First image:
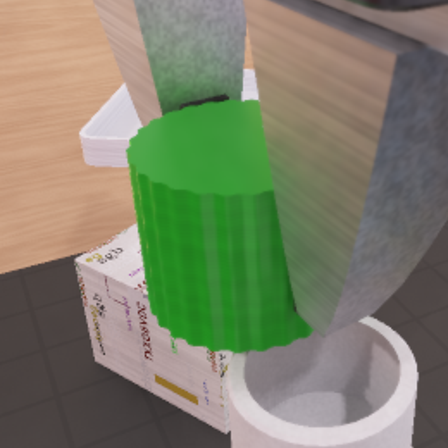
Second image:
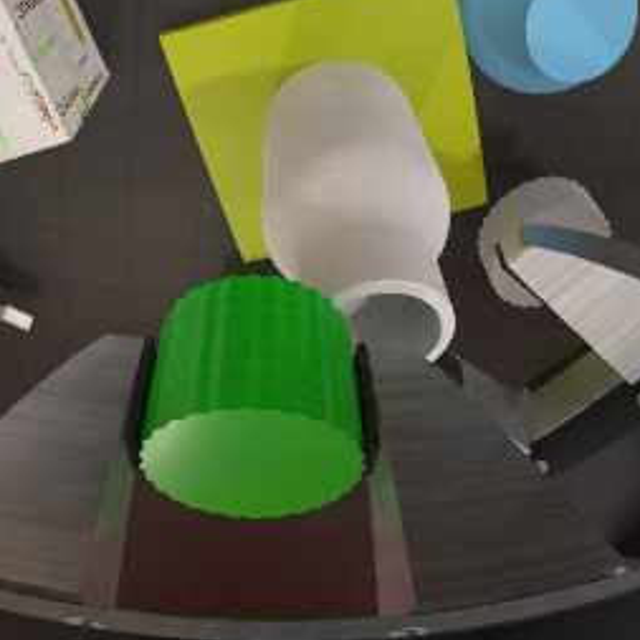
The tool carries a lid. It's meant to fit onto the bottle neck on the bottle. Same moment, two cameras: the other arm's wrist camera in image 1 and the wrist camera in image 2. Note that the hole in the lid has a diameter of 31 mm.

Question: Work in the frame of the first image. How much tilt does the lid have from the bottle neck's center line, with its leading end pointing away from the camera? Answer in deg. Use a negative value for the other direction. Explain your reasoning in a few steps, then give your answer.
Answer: If it were straight, the lid would be seen about 53° from end-on
It's seen about 53° from end-on
Its rear end leans 53 - 53 = 0°
Final answer: 0

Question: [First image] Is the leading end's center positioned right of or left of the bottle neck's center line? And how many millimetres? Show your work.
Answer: Leading end at (249, 285), bottle neck at (322, 366)
Gap along the axis ≈ 1.2 mm
Pushed straight on, it lands at (249, 290)
Its miss has a component of 70.5 px left
Scale that way ≈ 5.89 px/mm
Offset = 70.5 / 5.89 = 12.0 mm
Final answer: left, 12.0 mm

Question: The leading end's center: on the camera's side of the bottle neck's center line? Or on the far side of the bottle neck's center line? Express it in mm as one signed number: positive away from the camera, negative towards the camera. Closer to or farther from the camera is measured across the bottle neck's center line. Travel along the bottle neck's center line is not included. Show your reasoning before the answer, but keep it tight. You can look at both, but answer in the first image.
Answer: The first image: leading end at (249, 285), bottle neck at (322, 366)
The second image: leading end at (255, 342), bottle neck at (379, 338)
Let g be the gap along the axis, d the offset away from the first image's camera, and s the offset to the right in the first image
s ≈ -12.0 mm
In the first image it looks 14.3 mm out along the axis: 0.72 g + 0.69 d + 0.05 s = 14.3
In the second image it looks -3.2 mm out along the axis: 0.74 g - 0.48 d - 0.47 s = -3.2
Solving: g = 1.2 mm, d = 20.3 mm
Final answer: 20.3
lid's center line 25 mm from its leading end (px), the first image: (242, 163)
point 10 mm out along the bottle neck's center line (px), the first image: (323, 317)
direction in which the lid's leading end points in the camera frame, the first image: [-0.03, 0.87, 0.49]
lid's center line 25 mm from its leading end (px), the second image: (252, 450)
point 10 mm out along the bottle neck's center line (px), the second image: (385, 377)
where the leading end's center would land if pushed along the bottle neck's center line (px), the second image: (255, 338)
